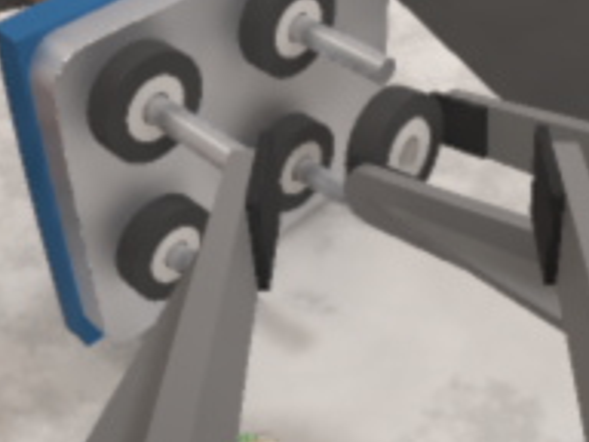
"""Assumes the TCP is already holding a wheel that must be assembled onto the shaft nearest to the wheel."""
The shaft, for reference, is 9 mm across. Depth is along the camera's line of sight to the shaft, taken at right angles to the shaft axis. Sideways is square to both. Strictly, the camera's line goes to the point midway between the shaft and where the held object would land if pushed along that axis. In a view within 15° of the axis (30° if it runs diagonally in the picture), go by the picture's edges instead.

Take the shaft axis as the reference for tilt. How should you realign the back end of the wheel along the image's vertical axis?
Tilt it down
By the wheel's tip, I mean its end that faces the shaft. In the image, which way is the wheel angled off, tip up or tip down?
Tip down
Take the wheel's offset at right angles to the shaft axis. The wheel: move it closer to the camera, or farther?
Farther
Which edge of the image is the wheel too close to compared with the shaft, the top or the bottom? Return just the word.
bottom
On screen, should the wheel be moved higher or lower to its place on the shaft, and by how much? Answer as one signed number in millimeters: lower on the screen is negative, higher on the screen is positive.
+19 mm
